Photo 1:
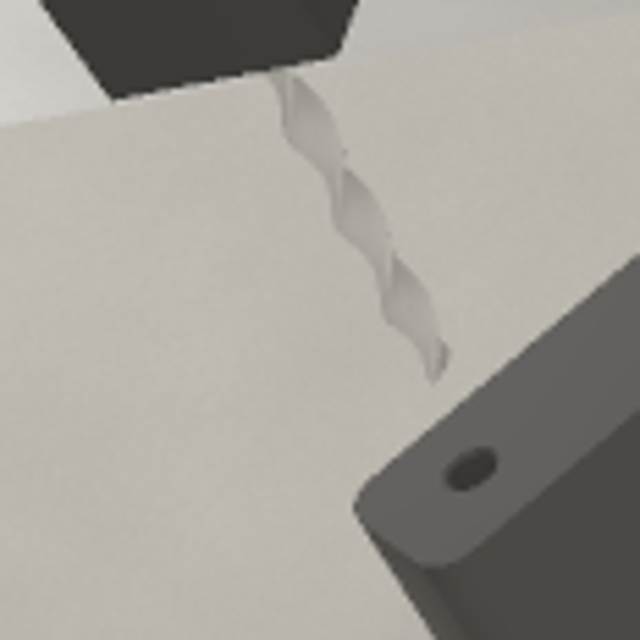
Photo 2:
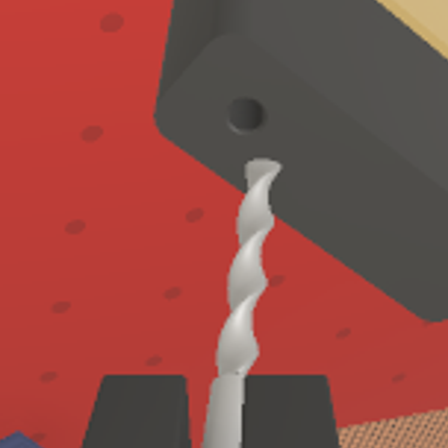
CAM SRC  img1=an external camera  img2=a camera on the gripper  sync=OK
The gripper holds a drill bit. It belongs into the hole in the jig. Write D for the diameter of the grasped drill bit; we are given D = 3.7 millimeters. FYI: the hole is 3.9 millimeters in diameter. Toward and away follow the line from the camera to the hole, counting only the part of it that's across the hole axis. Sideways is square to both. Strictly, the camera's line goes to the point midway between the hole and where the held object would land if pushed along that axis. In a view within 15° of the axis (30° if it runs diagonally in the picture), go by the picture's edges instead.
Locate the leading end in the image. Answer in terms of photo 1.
(437, 363)
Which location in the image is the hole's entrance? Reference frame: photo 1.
(470, 469)
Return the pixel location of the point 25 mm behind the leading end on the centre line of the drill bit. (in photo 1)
(308, 127)
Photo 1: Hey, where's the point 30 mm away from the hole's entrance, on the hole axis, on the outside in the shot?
(287, 175)
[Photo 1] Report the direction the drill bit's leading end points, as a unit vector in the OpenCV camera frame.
[0.31, 0.58, 0.76]
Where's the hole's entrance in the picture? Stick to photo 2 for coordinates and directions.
(246, 116)
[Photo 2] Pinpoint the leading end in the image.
(263, 166)
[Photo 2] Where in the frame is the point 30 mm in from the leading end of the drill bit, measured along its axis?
(235, 369)
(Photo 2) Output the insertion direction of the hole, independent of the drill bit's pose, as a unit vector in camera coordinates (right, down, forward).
[0.00, -0.63, 0.77]
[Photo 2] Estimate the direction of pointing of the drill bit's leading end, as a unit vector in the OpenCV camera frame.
[0.07, -0.71, 0.70]
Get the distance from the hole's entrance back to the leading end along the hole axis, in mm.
8.8 mm
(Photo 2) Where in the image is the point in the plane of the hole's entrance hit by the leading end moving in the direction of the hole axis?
(264, 125)
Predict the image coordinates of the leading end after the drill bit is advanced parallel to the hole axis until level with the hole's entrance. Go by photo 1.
(489, 448)
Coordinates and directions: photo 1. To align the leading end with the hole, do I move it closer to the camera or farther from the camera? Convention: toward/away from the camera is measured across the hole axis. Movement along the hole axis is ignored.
Closer
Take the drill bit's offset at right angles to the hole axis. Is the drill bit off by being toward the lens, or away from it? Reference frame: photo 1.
Away from the lens, 1.0 mm.
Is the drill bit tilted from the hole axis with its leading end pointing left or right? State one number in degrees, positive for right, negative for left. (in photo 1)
-2
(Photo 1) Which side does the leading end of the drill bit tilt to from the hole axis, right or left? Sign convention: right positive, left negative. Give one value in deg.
-2
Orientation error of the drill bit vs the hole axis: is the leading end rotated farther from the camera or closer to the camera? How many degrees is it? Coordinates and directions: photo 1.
Farther, 7 degrees
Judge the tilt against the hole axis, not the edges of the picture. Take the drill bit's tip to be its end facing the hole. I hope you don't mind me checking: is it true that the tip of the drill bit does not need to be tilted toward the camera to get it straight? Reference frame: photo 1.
No
